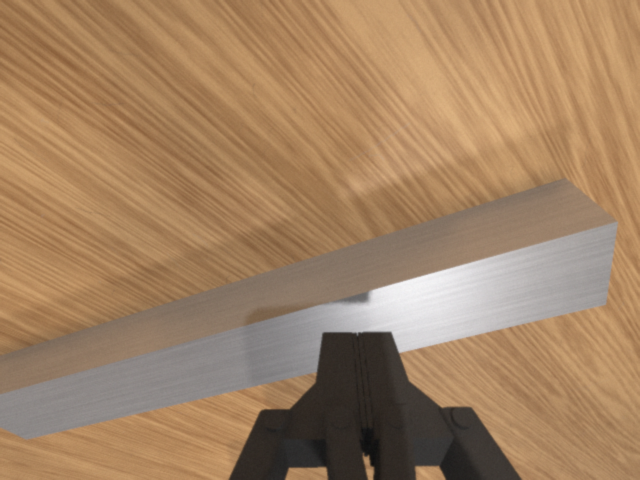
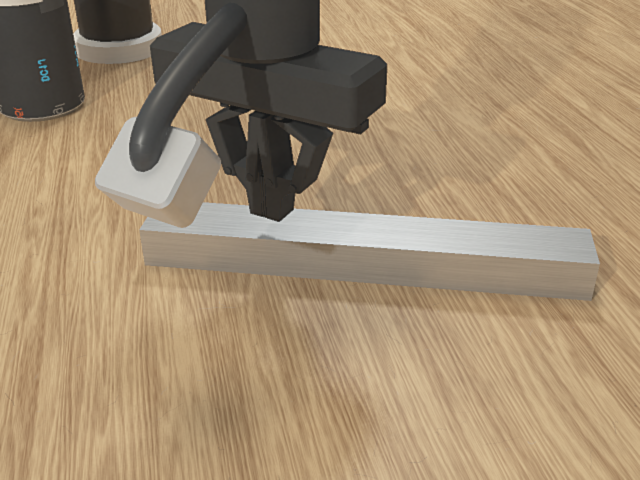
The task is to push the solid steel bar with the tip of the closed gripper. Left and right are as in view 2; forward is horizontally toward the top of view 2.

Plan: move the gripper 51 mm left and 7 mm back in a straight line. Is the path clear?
Yes
